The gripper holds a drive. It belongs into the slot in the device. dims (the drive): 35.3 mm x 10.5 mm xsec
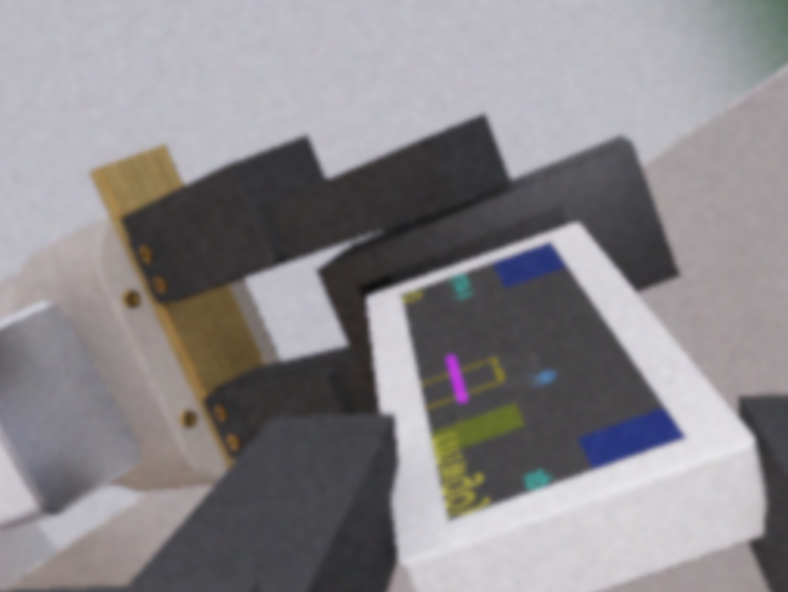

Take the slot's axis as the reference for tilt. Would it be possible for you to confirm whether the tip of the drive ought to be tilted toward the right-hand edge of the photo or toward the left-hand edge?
It ought to be tilted toward the right-hand edge.
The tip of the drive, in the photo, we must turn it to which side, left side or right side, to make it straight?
right
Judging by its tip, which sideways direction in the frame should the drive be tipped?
Right
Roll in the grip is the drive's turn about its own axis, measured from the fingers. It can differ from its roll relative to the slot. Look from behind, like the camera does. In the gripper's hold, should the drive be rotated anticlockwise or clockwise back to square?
It should be rotated clockwise by 14 degrees.
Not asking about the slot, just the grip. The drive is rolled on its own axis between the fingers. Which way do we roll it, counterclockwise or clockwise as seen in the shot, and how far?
Clockwise, 14°
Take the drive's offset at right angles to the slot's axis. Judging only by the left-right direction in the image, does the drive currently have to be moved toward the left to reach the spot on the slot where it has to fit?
Yes
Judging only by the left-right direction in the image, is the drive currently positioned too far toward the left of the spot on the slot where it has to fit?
No
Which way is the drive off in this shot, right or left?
It's off to the right.
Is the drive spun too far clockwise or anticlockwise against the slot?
clockwise
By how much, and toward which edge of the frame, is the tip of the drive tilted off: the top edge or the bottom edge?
7° toward the top edge
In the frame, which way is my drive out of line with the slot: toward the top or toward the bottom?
top
